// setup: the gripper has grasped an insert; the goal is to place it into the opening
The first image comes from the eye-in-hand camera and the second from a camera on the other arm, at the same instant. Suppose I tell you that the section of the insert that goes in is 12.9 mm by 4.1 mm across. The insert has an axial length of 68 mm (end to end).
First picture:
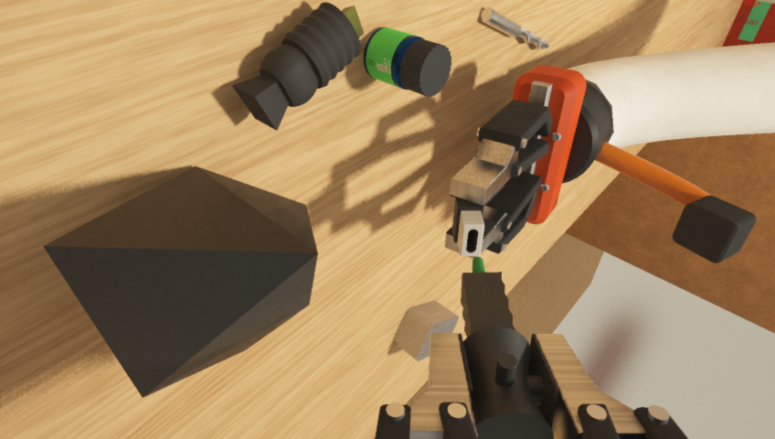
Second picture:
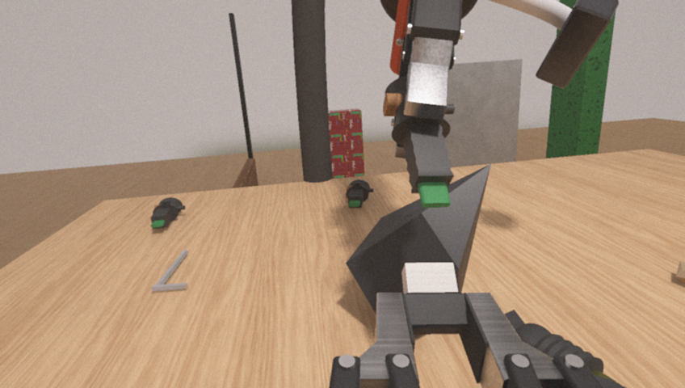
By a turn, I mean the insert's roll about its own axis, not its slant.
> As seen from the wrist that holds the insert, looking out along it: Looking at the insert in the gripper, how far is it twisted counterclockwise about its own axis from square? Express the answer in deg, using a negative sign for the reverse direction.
4

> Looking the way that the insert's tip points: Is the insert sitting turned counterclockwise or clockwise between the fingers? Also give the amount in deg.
Counterclockwise, 4°

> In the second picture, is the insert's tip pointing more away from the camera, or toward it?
Toward
